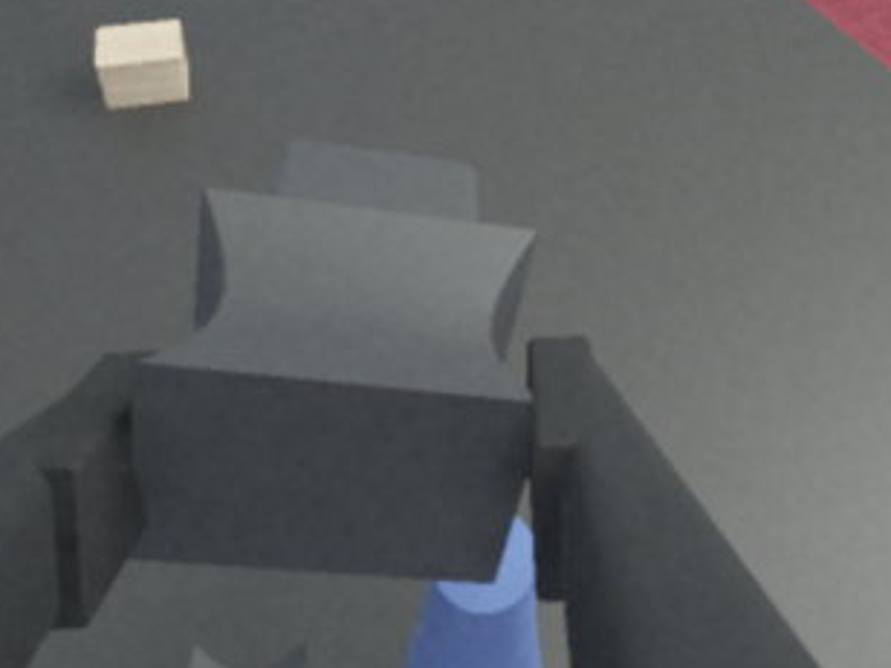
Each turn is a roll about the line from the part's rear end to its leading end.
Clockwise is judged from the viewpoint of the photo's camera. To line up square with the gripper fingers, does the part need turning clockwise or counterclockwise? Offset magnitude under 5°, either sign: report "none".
Counterclockwise

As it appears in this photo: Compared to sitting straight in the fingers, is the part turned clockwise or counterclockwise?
Clockwise

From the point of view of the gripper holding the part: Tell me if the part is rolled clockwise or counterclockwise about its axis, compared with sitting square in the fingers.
Clockwise
